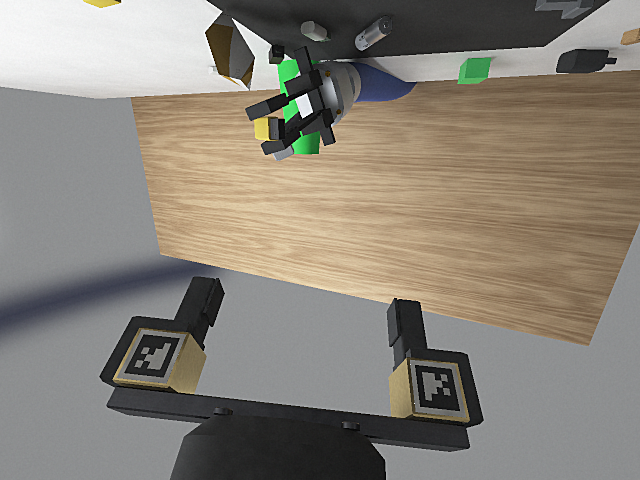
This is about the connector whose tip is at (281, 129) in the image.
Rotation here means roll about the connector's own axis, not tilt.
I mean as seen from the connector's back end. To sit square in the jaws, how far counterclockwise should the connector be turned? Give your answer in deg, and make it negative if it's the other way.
-22
